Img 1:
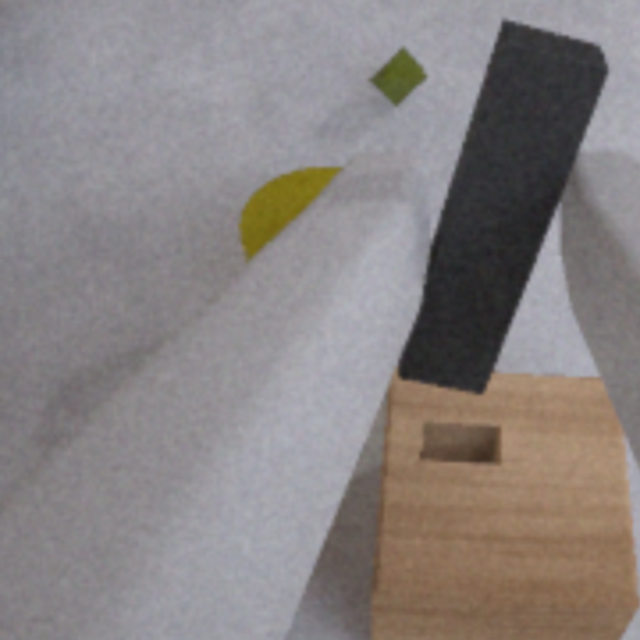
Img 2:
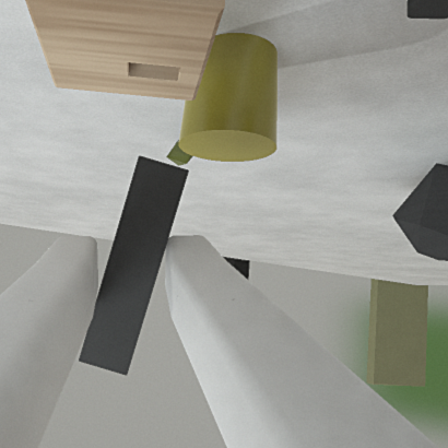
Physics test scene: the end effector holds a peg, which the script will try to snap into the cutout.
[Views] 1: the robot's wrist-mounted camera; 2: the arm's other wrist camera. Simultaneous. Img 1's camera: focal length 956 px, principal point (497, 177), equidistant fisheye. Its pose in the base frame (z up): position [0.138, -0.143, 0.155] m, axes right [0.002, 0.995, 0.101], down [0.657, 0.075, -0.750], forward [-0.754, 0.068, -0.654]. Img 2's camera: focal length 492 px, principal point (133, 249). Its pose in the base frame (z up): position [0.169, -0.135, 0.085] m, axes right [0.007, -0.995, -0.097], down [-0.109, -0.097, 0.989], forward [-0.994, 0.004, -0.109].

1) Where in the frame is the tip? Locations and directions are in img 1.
(440, 371)
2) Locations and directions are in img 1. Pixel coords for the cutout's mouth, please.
(460, 442)
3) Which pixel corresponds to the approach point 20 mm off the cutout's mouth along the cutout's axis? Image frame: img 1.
(470, 363)
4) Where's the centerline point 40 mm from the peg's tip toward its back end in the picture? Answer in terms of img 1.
(533, 107)
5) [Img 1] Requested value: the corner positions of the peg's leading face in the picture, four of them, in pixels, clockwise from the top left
(399, 346), (481, 363), (483, 396), (396, 379)
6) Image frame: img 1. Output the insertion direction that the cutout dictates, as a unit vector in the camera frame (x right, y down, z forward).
[-0.10, 0.75, 0.65]
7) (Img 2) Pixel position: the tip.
(163, 163)
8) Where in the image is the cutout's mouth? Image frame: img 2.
(153, 72)
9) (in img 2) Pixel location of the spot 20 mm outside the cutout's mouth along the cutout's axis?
(145, 154)
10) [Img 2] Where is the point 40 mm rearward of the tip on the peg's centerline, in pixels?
(113, 332)
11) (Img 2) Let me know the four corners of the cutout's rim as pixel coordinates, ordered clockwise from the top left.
(128, 62), (180, 67), (177, 81), (128, 77)
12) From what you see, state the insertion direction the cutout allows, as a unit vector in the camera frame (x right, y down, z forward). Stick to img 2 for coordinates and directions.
[0.10, -0.99, 0.11]
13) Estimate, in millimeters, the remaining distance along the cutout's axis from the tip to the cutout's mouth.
23.1 mm
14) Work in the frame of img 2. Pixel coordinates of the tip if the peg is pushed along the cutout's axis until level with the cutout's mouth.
(172, 66)
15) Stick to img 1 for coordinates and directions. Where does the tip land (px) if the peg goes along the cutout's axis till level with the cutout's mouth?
(432, 462)
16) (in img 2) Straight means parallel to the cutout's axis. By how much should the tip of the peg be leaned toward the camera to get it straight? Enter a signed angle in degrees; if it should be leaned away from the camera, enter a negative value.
-11°
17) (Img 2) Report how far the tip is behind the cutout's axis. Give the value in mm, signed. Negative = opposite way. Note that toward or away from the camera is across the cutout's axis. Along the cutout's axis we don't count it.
-4.0
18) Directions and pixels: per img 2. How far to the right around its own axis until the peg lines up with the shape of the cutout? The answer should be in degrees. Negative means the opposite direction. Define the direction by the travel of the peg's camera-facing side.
0
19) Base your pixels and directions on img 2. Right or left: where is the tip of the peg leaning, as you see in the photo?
right
